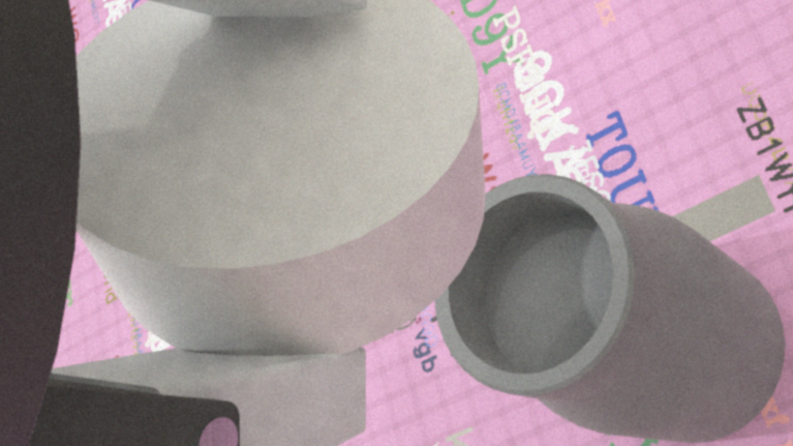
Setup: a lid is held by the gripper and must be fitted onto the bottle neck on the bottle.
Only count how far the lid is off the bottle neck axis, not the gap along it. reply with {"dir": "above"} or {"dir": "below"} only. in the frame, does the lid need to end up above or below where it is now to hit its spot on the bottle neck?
{"dir": "above"}
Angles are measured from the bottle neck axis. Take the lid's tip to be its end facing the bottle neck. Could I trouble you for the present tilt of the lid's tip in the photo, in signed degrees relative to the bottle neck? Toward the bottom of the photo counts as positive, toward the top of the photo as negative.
+32°
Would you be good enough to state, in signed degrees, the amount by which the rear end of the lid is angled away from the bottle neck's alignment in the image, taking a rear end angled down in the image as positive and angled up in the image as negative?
-32°
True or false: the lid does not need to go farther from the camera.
False
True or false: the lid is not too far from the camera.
True
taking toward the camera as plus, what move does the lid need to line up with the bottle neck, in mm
-1.1 mm
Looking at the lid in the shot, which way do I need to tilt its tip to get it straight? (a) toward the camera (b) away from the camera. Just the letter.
a
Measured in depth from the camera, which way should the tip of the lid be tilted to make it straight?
Toward the camera
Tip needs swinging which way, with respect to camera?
Toward the camera.
